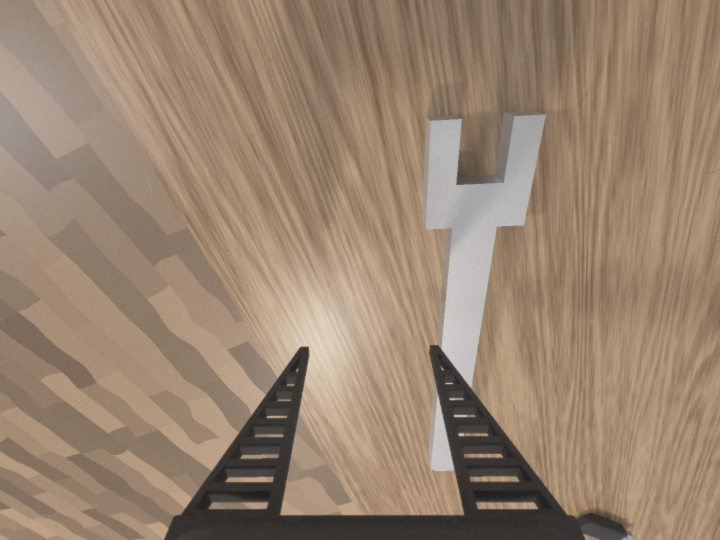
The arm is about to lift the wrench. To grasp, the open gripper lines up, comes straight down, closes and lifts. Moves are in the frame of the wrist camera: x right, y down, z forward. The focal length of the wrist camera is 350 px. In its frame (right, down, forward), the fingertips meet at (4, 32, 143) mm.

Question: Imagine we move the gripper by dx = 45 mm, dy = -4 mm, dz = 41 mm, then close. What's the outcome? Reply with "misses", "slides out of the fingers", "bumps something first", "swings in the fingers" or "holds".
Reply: holds

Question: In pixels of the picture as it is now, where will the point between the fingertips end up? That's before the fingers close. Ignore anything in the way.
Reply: (452, 324)
